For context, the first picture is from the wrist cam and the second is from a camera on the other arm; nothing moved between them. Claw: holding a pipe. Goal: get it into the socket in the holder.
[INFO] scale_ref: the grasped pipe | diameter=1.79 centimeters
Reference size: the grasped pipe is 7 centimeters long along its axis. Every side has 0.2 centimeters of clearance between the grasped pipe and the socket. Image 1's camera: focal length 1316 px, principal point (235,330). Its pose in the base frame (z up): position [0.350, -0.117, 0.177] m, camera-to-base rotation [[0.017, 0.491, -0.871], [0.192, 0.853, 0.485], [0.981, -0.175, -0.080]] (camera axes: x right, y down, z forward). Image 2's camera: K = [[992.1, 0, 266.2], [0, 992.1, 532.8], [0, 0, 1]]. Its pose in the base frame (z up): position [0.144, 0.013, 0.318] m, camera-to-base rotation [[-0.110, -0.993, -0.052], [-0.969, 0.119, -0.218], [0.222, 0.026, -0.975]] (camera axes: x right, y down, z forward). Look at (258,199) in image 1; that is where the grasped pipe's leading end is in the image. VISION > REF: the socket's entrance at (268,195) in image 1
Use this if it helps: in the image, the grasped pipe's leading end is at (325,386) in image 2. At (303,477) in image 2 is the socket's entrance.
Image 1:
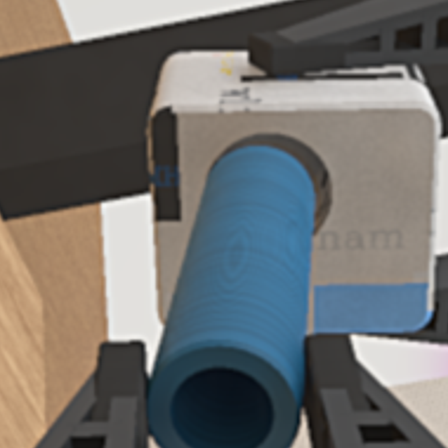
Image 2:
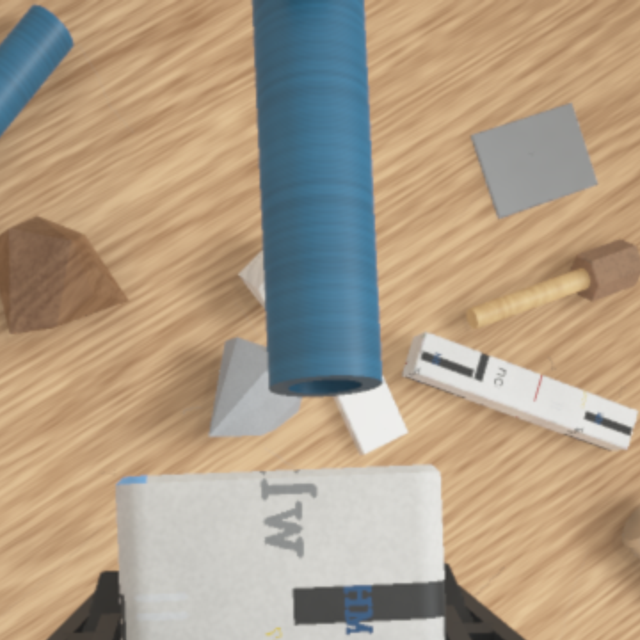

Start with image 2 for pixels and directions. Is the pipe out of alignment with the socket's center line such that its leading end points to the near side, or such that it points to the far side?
Near side

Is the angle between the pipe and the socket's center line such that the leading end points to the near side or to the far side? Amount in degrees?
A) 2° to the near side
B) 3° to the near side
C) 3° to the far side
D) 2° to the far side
B

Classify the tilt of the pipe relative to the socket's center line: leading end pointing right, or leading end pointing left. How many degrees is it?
0°

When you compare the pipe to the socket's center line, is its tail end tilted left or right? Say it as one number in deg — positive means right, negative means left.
0

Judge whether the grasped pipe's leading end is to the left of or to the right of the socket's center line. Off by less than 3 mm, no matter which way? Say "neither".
Right

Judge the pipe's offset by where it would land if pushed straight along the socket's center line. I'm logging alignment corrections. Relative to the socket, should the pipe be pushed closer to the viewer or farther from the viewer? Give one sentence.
It should be pushed closer to the viewer.
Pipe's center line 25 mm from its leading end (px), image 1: (248,259)
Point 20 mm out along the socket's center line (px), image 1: (269,237)
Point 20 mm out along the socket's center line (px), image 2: (298,348)
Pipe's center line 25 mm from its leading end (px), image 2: (318,229)
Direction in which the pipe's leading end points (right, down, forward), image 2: [0.04, 1.00, -0.04]
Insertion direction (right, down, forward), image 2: [0.04, 1.00, 0.02]
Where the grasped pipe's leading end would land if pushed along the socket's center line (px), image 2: (329,476)
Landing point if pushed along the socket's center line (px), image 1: (258,171)
